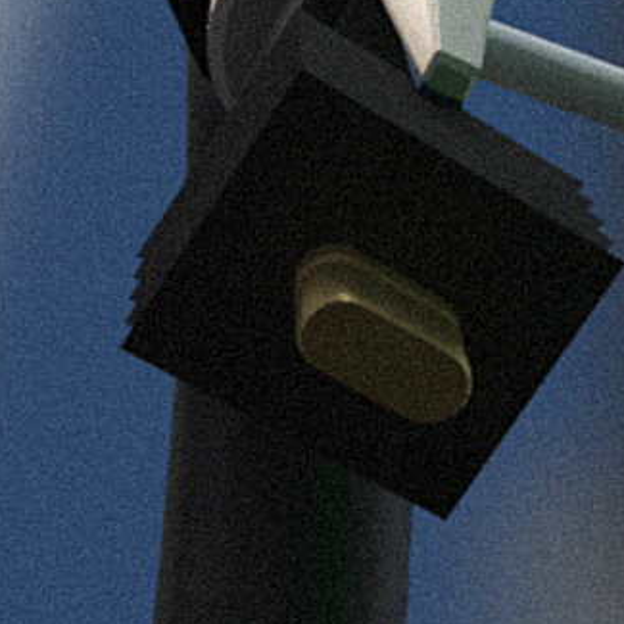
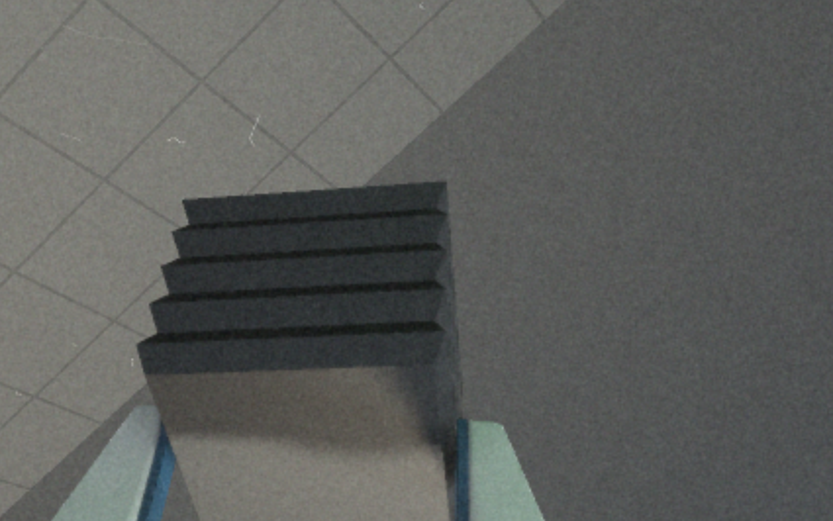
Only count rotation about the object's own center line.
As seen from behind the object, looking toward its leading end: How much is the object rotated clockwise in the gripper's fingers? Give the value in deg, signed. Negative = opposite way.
-7
